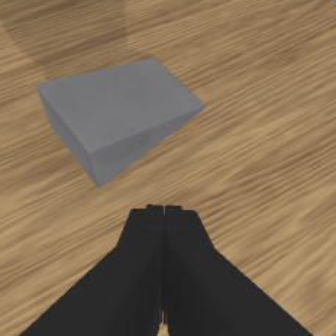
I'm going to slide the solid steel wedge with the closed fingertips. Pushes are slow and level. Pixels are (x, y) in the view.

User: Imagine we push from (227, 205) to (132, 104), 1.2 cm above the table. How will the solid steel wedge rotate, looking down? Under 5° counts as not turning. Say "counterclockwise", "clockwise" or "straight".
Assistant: counterclockwise
